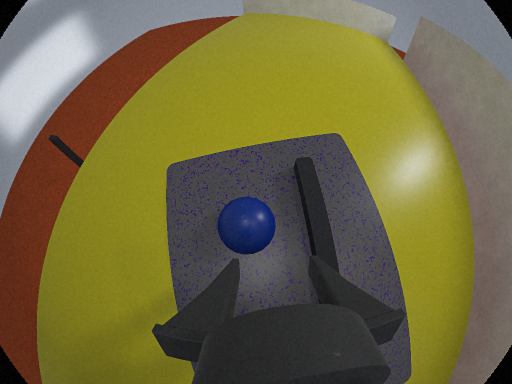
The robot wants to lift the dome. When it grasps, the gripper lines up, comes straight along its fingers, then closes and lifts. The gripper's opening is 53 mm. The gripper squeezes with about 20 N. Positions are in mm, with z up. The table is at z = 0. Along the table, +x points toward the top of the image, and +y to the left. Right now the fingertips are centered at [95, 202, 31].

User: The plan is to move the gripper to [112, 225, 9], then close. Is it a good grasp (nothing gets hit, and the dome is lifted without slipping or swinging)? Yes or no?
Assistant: No
